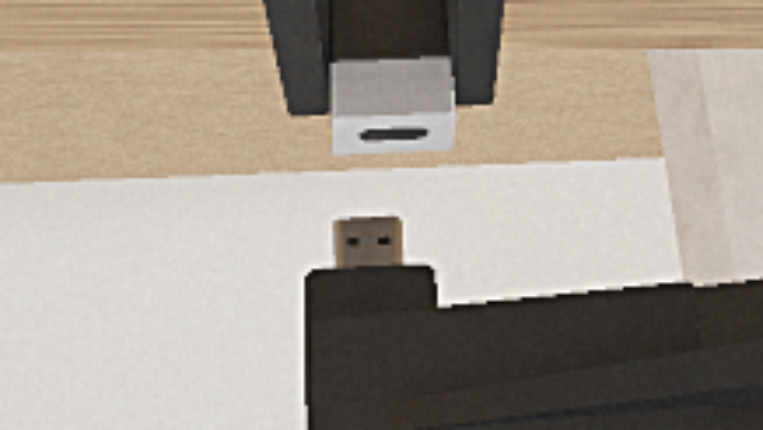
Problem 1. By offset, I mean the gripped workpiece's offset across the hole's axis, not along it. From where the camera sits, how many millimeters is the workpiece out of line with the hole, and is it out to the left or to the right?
4 mm, to the left
